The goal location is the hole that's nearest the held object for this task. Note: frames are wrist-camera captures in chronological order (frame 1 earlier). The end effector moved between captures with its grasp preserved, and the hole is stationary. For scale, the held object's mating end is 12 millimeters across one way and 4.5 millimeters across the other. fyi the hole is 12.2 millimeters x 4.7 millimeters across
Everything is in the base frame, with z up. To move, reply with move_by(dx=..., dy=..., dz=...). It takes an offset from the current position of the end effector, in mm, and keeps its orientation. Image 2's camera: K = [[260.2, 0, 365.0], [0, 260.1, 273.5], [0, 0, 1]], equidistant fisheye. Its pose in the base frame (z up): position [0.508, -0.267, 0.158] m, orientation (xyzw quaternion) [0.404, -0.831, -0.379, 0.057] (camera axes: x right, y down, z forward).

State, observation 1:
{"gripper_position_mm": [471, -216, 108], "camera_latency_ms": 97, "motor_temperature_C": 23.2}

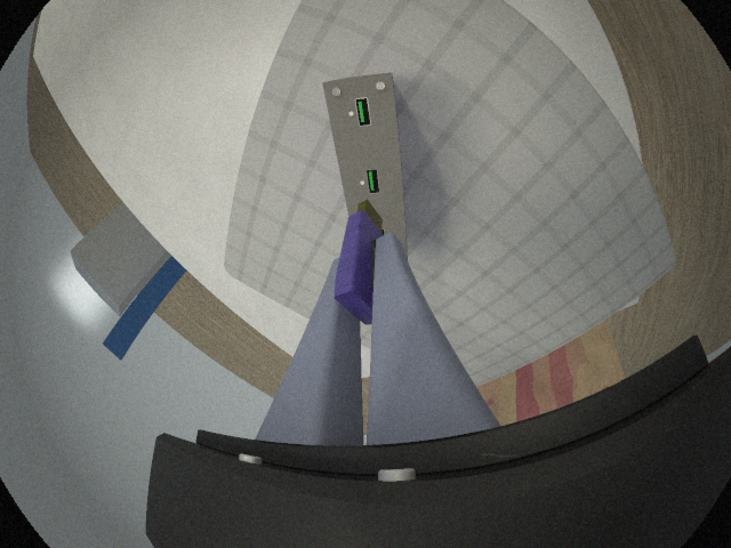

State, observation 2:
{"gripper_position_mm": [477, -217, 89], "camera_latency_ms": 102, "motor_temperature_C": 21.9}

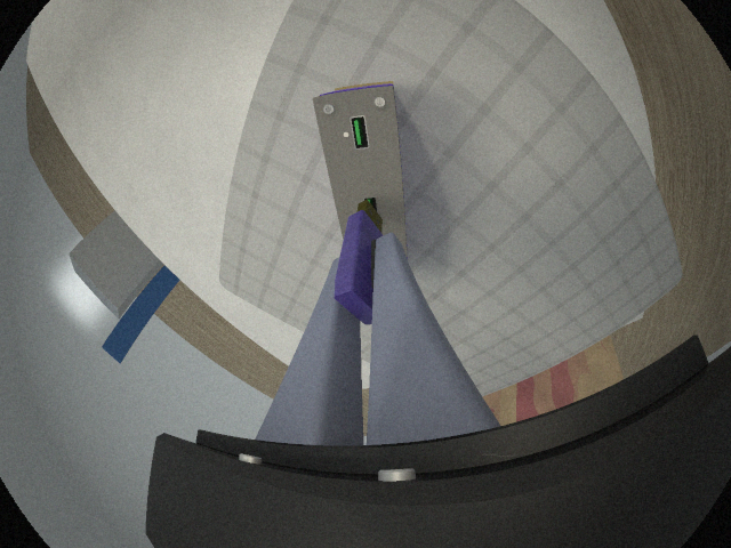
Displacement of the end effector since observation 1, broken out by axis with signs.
[6, -1, -19]
